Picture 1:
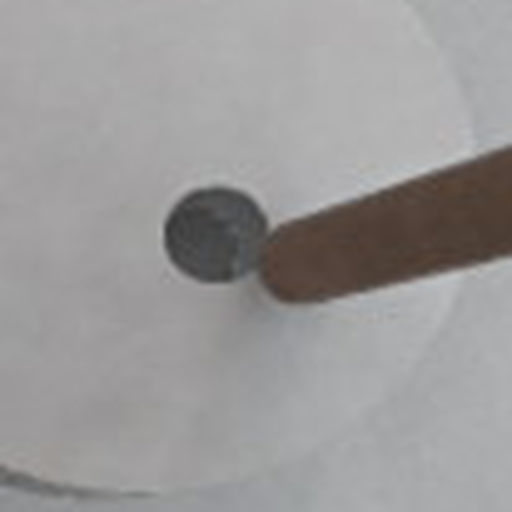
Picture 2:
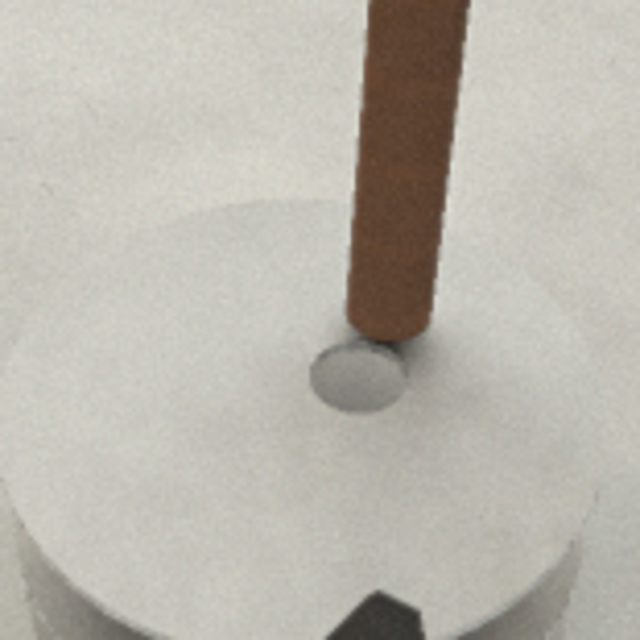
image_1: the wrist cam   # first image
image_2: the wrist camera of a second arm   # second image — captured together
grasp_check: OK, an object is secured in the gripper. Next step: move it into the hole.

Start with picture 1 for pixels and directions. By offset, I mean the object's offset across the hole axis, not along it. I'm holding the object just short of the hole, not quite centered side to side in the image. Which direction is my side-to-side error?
Rightward.
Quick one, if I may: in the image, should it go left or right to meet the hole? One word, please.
left
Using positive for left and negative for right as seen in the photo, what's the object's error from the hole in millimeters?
-9.4 mm
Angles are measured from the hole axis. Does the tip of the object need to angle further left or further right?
Further right
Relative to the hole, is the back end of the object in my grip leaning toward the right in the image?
Yes
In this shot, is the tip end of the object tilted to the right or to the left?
It's tilted to the left.
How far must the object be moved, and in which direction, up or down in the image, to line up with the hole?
2.6 mm up
